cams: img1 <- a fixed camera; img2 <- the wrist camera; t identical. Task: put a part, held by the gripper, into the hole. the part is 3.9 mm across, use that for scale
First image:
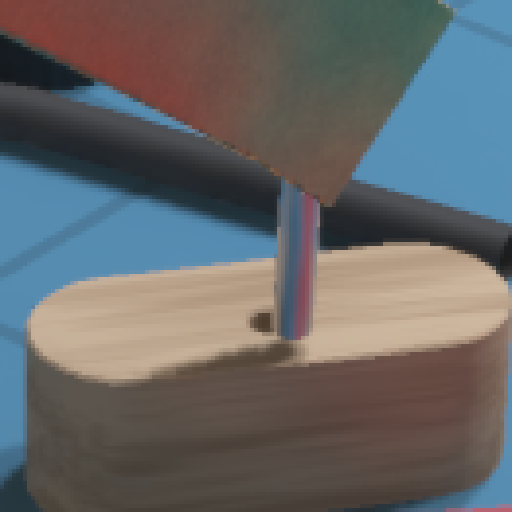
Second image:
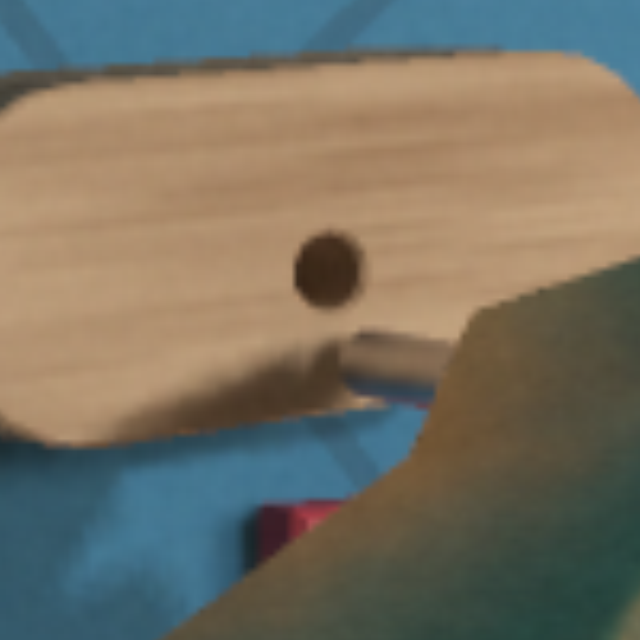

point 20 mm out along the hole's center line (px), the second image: (542, 293)
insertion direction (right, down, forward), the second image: [-0.70, -0.08, 0.71]
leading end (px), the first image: (291, 331)
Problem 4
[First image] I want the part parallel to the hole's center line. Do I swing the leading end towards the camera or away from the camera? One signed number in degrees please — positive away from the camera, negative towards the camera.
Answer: -2
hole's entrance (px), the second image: (330, 272)
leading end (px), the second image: (365, 362)
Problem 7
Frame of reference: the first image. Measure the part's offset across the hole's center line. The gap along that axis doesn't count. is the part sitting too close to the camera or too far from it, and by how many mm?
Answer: too close to the camera, 4.6 mm
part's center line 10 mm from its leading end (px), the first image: (297, 246)
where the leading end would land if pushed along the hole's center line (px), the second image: (347, 359)
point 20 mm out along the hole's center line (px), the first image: (275, 146)
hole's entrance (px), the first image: (270, 320)
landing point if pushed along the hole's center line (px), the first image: (291, 346)
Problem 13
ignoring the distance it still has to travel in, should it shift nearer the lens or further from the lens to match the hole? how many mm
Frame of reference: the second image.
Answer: nearer the lens, 1.8 mm
